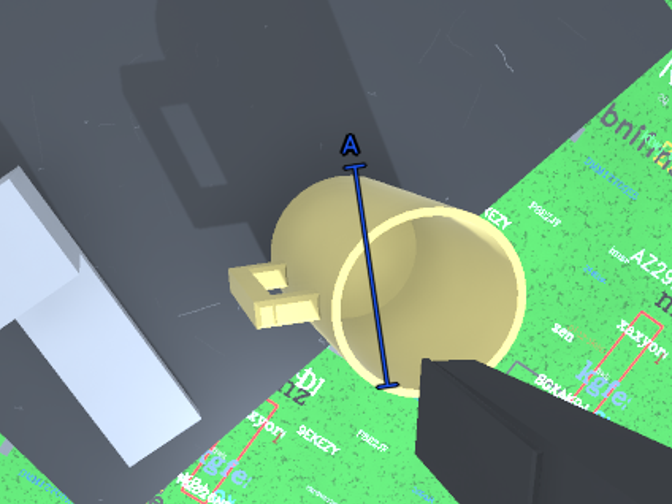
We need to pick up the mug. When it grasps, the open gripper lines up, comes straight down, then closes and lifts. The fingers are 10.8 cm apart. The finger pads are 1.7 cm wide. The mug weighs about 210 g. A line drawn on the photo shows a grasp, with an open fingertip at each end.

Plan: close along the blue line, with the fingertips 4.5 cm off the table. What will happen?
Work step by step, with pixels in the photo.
Open fingertips: (354, 166) and (387, 385)
Way in: clear.
The fingers overlap it by 3.6 cm from their tips.
Width at the pads: 7.9 cm
Once gripped, the pads press on it head-on.
Weight: about 210 g
Center of mass: (362, 270), 0.1 cm horizontally from the middle of where it's gripped
The pads can hold that.
Answer: It's held firmly, and lifts cleanly.
